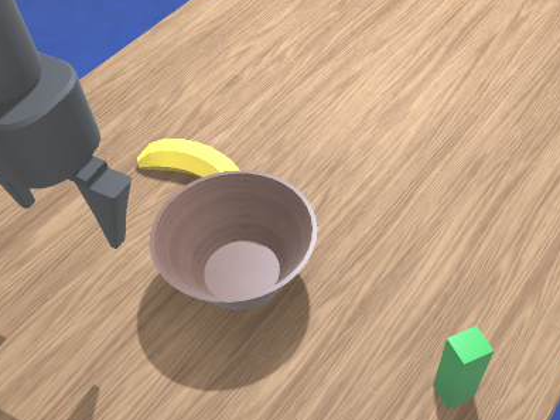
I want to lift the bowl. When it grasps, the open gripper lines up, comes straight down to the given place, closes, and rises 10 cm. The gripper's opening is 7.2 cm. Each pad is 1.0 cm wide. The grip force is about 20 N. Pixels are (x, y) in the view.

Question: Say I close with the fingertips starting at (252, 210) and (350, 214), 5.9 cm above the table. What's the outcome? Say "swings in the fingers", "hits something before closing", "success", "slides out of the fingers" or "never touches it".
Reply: never touches it
